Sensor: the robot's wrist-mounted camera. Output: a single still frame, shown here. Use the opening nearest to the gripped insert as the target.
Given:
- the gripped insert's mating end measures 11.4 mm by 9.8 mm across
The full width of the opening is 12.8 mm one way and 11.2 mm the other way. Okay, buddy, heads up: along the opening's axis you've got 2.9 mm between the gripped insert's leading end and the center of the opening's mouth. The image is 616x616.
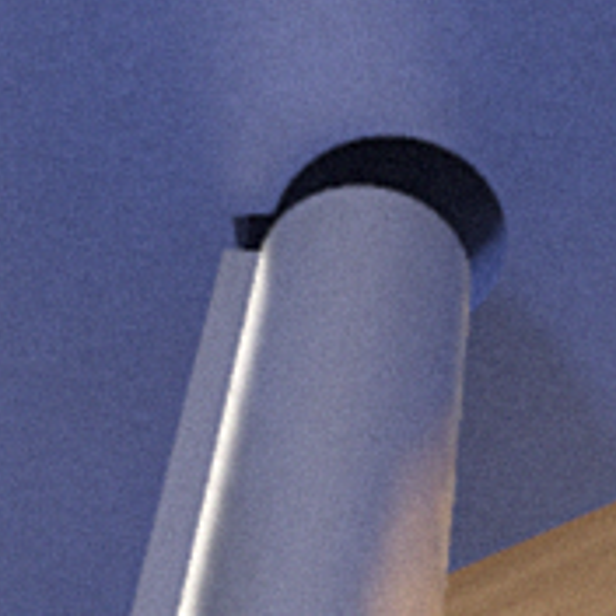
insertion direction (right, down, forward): [0.00, -0.35, 0.94]
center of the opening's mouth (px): (388, 240)
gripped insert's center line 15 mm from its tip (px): (332, 480)
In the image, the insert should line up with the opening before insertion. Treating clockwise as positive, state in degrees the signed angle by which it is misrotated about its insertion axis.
+5°
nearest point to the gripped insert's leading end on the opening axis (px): (388, 272)
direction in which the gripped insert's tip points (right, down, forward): [0.07, -0.36, 0.93]
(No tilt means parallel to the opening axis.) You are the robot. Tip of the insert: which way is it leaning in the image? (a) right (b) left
a
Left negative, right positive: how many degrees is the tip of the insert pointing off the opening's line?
4°
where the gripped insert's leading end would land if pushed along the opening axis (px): (364, 248)
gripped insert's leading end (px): (364, 280)
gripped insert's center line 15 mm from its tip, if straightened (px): (360, 476)
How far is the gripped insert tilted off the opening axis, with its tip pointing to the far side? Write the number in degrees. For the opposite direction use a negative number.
-1
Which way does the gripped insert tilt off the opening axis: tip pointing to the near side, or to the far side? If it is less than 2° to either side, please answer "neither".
neither
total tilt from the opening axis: 4°
